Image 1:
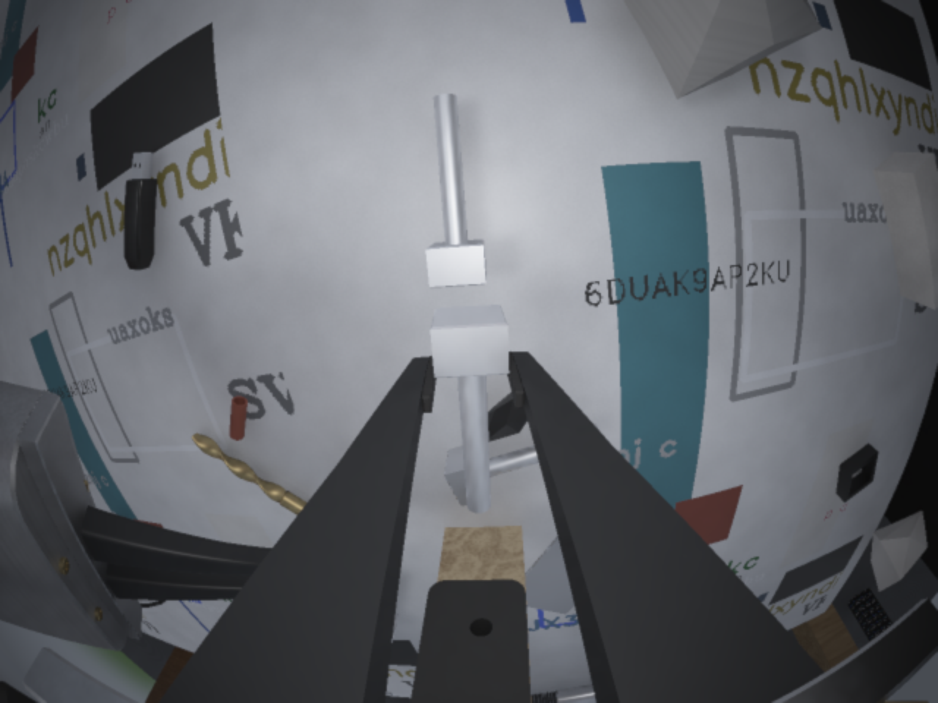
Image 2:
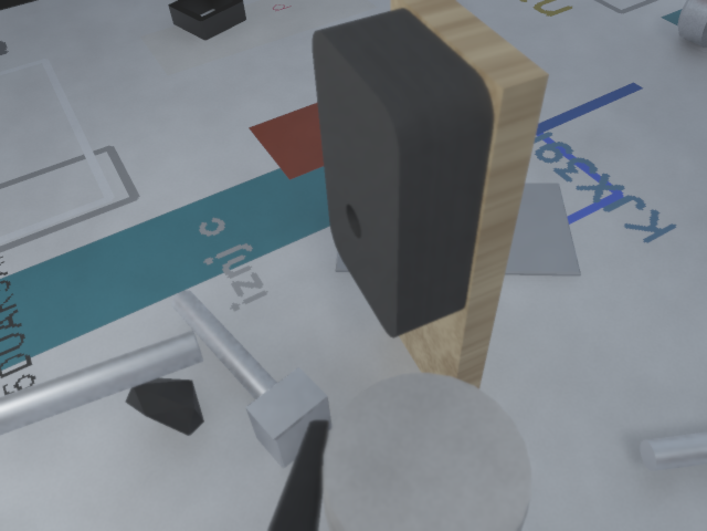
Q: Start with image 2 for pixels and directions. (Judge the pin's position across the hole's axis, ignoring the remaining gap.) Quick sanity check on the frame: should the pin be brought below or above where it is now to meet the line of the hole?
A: Above
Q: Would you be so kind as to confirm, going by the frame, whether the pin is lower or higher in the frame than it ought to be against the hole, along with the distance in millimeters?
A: Lower, 13.9 mm
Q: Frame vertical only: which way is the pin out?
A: Toward the bottom
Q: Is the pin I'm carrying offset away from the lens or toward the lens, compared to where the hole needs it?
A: It's offset away from the lens.
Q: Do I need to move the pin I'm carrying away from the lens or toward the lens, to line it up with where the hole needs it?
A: I need to move it toward the lens.
